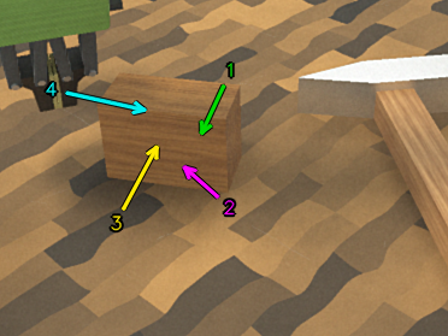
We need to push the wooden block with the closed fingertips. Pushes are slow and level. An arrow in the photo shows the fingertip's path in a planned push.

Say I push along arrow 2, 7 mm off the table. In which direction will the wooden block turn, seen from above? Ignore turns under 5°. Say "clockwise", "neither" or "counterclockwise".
counterclockwise
